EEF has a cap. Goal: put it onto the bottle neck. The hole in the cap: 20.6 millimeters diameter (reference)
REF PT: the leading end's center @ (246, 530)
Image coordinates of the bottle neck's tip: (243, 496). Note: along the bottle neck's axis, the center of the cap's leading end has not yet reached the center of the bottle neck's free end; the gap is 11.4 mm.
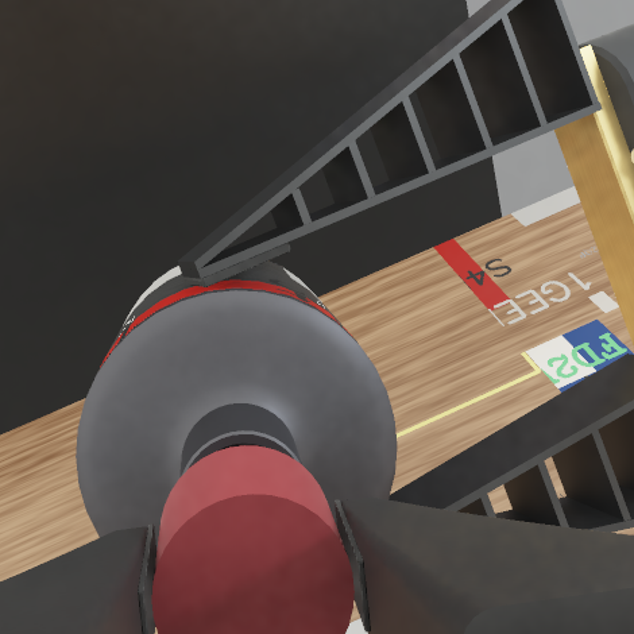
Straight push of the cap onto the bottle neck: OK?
Yes. It's lined up and straight, so push it straight on.
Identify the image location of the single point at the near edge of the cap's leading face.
(236, 445)
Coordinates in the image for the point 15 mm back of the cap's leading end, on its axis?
(252, 586)
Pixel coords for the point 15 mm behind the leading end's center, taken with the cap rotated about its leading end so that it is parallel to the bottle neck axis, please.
(252, 586)
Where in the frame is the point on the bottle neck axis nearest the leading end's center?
(247, 530)
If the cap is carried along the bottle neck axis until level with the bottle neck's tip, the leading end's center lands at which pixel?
(242, 497)
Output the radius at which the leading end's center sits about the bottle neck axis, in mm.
0.2 mm
